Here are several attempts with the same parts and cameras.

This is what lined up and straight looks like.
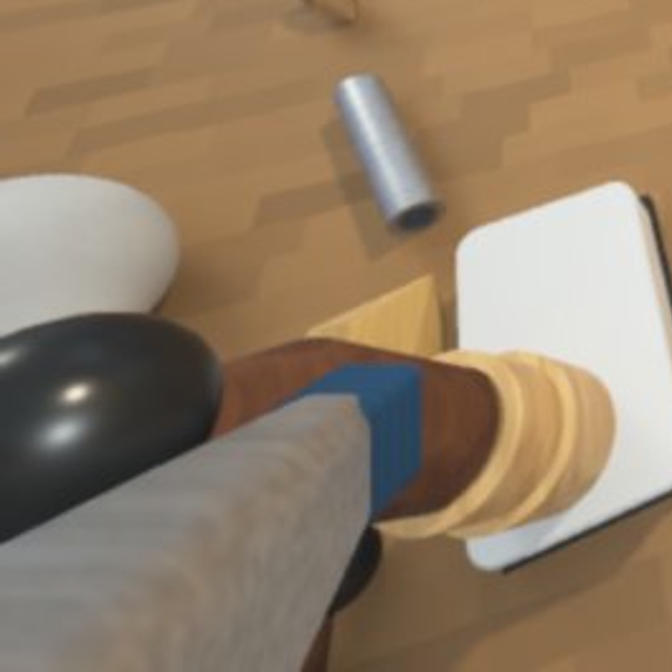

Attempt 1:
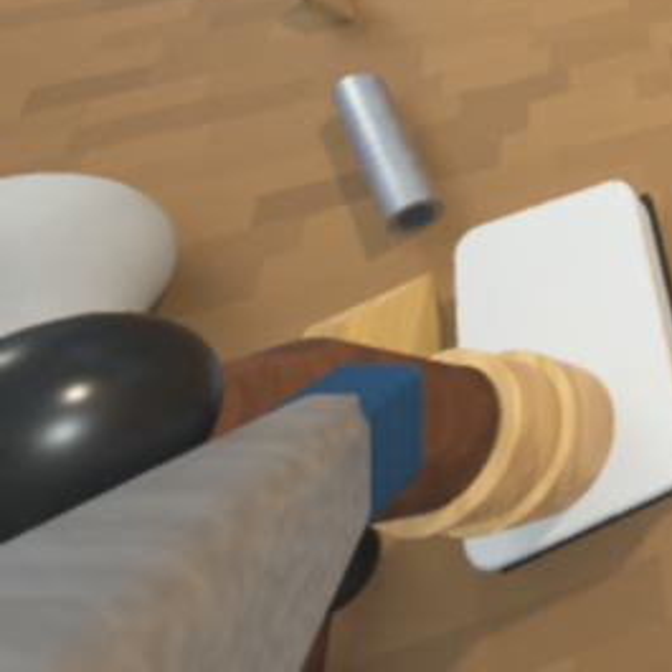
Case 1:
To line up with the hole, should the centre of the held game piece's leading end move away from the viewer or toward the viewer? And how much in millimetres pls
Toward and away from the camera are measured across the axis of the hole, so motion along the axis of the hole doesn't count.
0.0 mm

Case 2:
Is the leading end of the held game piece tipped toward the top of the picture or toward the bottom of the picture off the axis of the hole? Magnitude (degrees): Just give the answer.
0 degrees
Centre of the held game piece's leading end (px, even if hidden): (435, 436)
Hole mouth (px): (436, 435)
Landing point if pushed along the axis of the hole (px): (436, 436)

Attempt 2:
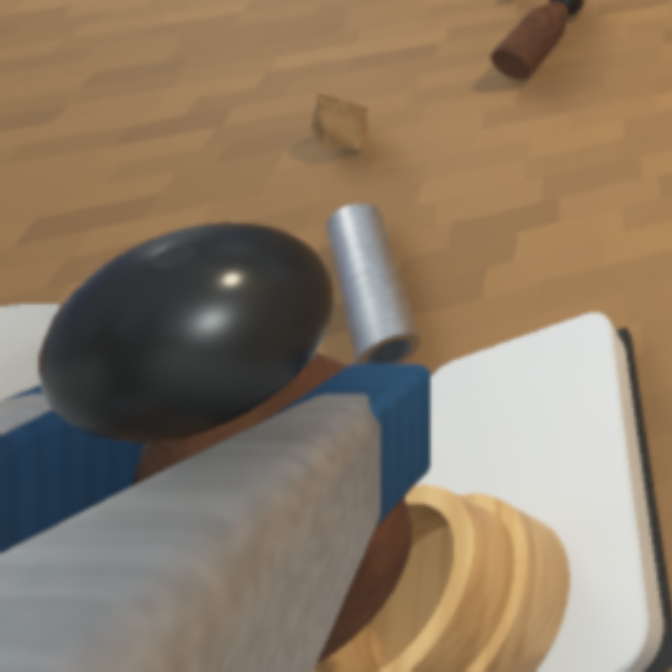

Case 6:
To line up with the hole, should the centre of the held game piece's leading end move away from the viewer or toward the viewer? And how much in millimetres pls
0.0 mm

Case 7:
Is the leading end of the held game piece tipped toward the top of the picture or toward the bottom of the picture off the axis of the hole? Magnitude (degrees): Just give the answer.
Down, 15 degrees
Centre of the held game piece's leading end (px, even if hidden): (323, 574)
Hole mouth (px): (382, 584)
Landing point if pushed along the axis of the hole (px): (382, 585)
